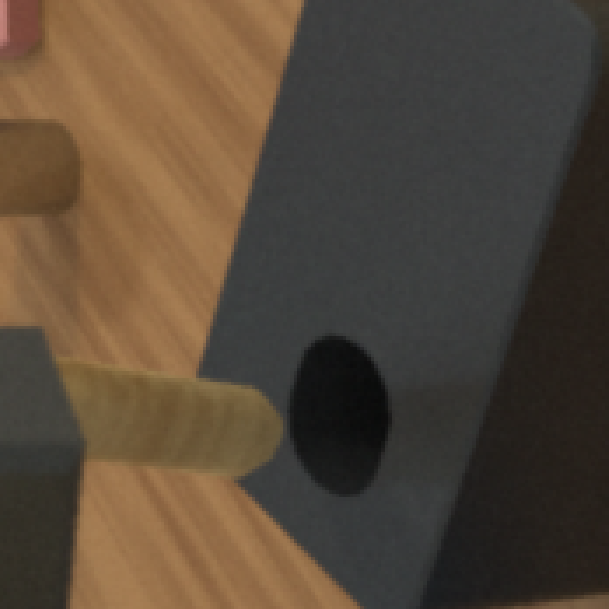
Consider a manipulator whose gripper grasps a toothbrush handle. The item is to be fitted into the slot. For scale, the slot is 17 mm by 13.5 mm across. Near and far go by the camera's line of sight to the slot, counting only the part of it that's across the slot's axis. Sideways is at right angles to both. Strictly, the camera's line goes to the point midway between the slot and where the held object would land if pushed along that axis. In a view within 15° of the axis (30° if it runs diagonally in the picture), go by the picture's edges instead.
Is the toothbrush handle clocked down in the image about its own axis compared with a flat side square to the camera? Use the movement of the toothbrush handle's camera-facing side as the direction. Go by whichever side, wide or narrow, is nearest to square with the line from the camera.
Yes
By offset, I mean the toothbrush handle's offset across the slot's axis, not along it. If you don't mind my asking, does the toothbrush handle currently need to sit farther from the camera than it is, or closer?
closer
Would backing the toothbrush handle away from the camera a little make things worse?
Yes
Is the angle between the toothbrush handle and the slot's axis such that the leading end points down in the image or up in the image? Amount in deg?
8 degrees down
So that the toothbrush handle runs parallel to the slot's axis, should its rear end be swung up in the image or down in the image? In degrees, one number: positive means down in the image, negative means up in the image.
8
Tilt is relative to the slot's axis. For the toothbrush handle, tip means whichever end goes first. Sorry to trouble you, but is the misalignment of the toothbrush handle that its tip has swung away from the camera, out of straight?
Yes
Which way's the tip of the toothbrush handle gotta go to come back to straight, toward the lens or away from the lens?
Toward
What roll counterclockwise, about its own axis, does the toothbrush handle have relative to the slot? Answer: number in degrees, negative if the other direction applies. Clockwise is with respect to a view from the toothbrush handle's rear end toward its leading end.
0
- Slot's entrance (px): (337, 415)
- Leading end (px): (264, 435)
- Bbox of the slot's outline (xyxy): [288, 334, 391, 495]
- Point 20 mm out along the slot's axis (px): (184, 429)
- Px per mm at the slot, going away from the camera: 6.7
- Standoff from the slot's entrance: 9.4 mm
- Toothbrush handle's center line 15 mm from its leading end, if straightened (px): (145, 446)
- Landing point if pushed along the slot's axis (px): (334, 429)
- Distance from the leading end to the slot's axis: 1.6 mm
